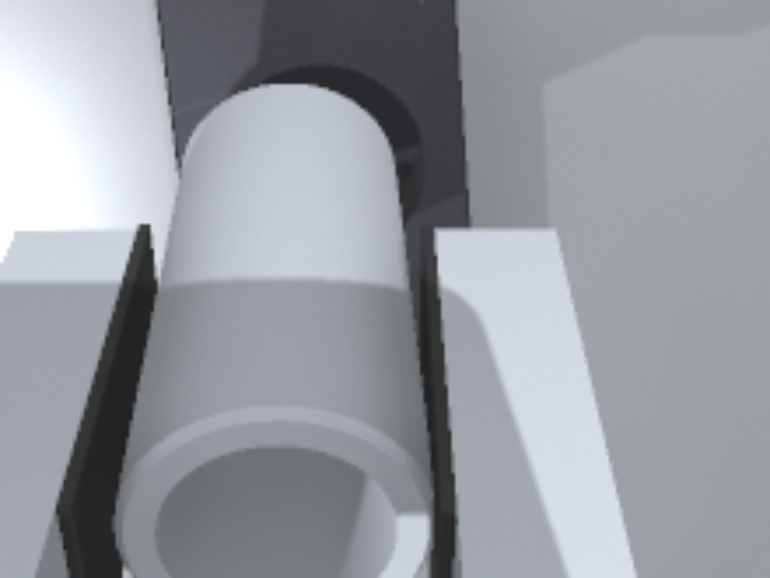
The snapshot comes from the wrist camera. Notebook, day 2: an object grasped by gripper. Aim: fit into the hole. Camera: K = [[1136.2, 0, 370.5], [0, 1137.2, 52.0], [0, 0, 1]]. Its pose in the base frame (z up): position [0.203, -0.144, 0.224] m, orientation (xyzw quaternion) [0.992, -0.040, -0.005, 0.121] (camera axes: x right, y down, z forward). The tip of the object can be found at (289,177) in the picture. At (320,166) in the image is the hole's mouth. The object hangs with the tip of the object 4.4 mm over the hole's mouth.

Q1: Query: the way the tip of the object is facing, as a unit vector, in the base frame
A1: [-0.03, 0.21, -0.98]
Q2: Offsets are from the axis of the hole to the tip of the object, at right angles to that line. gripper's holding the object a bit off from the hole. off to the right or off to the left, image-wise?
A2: to the left
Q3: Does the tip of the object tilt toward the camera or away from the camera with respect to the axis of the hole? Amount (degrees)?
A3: 12° toward
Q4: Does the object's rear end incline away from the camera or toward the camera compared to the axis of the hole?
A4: away
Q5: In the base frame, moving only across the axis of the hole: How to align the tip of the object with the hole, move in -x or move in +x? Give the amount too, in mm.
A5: 4 mm +x
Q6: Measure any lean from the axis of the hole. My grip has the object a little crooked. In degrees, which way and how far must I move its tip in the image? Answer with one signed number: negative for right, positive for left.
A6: -5°
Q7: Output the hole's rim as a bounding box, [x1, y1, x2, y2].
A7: [215, 65, 425, 264]
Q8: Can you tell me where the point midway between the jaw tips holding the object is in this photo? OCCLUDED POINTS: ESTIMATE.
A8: (289,298)
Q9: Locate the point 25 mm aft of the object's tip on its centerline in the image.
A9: (285,293)
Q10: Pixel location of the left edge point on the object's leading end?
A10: (182,165)
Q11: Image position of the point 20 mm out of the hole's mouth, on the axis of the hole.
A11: (313,222)
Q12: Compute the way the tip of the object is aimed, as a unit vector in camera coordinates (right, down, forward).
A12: [-0.05, -0.44, 0.90]
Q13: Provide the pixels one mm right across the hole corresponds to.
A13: 7.2
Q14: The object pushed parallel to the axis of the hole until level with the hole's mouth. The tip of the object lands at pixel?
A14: (291,166)
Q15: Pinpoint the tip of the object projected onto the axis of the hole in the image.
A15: (319,177)
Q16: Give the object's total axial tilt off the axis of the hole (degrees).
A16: 12
